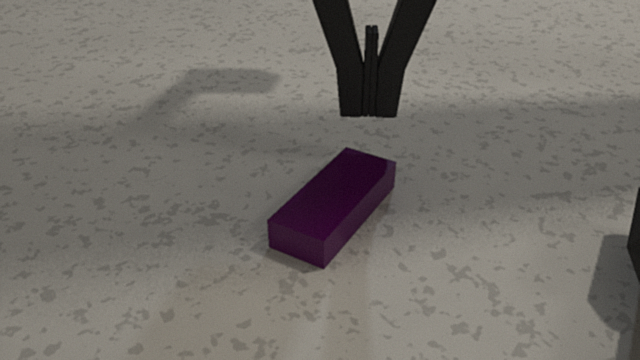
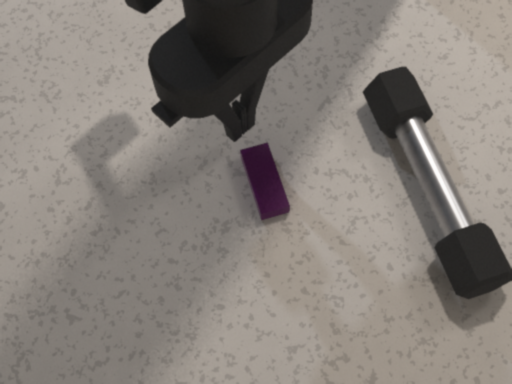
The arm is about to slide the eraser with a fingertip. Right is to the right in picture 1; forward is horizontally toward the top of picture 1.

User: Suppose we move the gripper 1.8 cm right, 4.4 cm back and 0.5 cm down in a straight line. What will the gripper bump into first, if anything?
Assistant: Nothing
